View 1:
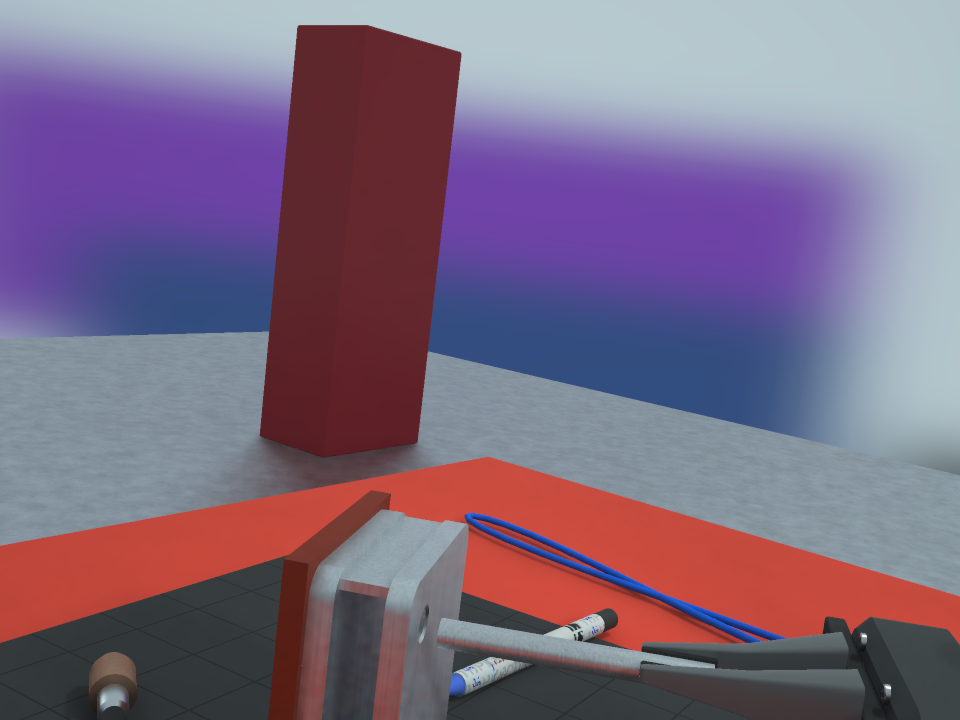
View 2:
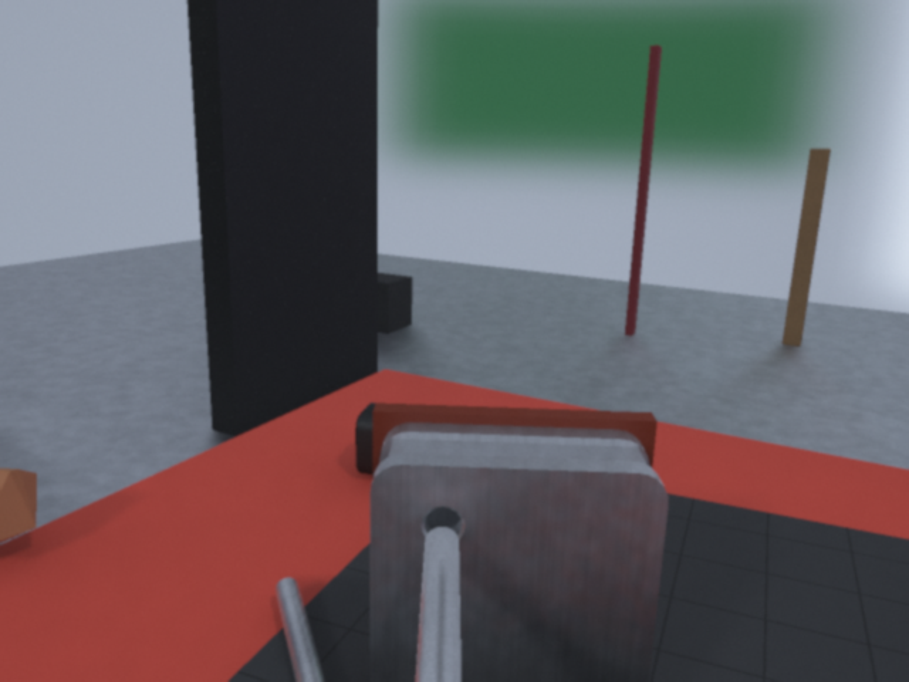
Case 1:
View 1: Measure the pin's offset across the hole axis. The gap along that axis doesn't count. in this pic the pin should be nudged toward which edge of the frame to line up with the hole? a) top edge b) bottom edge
a

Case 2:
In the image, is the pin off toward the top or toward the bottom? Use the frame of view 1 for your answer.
Bottom
